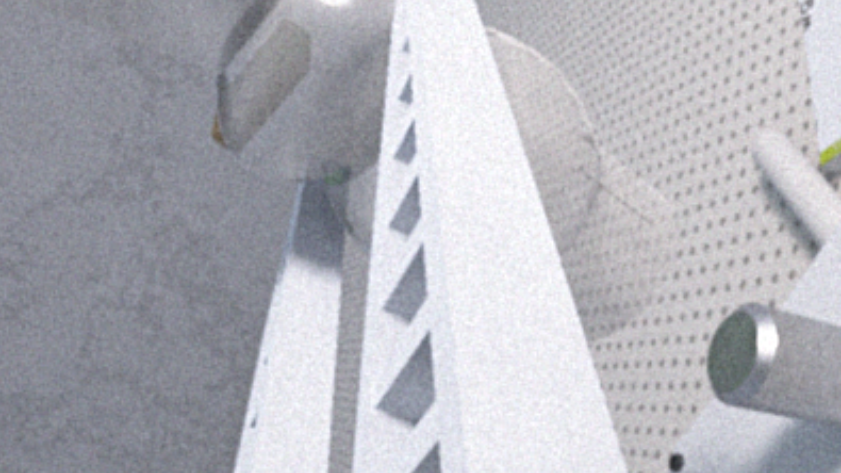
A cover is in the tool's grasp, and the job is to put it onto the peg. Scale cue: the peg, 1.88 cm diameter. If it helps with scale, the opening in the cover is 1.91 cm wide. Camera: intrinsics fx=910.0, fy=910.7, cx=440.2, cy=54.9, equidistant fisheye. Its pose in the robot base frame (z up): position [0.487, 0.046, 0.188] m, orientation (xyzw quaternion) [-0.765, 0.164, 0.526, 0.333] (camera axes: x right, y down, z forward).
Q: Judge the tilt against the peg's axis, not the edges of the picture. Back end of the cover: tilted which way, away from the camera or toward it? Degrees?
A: Toward the camera, 11°
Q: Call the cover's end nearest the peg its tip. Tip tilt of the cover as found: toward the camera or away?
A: As found, the tip is tilted 11° away from the camera.
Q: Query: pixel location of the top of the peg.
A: (732, 351)
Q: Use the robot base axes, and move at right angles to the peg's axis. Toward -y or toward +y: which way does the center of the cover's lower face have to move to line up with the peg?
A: -y
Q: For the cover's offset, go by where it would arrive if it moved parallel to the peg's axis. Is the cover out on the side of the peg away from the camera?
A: Yes
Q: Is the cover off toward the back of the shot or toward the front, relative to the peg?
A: Toward the back
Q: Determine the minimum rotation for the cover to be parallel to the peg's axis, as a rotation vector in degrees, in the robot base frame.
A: [6, -17, 0]
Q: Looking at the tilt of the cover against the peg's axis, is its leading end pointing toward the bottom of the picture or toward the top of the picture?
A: Down
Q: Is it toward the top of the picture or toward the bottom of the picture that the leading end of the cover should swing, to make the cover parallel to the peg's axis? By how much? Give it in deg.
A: 14° up
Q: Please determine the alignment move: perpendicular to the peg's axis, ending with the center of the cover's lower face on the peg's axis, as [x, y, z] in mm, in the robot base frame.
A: [-3.2, -8.5, 0.0]
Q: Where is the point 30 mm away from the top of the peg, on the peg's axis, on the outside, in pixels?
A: (586, 314)
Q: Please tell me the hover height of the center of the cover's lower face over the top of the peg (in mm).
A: 27.3
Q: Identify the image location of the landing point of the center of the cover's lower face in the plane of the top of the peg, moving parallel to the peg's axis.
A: (739, 302)
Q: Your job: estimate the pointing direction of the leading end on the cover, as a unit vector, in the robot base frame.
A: [-0.29, -0.10, -0.95]
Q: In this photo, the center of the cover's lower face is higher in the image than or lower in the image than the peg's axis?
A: Higher
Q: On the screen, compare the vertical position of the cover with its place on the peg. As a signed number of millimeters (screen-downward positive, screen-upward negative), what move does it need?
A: +8.8 mm
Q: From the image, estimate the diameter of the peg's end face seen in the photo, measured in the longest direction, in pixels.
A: 84
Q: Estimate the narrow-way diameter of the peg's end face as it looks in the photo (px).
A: 49
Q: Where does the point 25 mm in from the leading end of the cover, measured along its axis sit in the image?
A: (501, 189)
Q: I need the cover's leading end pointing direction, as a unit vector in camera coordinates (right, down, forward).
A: [0.75, 0.57, 0.35]
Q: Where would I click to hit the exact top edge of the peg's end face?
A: (743, 311)
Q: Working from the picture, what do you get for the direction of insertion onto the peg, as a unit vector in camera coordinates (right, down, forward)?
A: [0.91, 0.34, 0.23]
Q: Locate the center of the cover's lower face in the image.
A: (610, 264)
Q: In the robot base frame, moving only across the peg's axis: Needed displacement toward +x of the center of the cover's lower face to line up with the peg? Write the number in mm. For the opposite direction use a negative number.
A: -3.2
